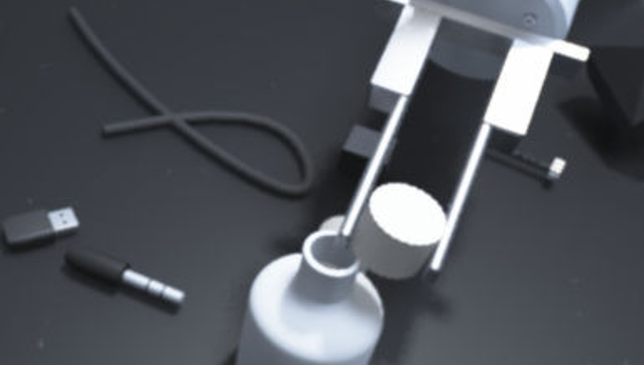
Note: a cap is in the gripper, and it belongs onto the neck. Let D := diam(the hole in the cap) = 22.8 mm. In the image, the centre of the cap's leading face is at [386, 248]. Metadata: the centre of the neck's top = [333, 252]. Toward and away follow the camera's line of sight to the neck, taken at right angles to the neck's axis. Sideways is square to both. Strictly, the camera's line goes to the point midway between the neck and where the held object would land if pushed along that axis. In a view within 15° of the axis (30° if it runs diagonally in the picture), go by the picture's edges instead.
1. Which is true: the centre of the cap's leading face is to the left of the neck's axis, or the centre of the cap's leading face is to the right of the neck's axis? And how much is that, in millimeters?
Right, 17.8 mm
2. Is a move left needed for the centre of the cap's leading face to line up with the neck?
Yes
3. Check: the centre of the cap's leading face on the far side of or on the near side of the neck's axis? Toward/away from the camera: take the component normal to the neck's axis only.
Far side
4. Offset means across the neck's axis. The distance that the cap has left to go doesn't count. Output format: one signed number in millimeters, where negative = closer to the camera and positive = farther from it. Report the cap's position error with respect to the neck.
8.6
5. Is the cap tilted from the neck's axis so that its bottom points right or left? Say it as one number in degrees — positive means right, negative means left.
-7
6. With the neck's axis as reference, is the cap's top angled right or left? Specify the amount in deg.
Right, 7 degrees
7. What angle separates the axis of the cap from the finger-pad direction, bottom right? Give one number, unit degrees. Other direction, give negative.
-7
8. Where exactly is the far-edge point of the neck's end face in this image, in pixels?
[340, 233]
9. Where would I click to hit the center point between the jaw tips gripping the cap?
[385, 259]
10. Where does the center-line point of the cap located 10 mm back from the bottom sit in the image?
[397, 231]
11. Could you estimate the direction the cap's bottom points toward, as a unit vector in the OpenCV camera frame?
[-0.22, 0.61, 0.76]
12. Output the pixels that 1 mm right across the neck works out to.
2.8
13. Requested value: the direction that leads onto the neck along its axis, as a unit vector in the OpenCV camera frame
[-0.10, 0.65, 0.75]
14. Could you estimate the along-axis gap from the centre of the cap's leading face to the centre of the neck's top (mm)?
1.9 mm
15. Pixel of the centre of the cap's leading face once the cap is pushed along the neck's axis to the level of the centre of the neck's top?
[385, 252]
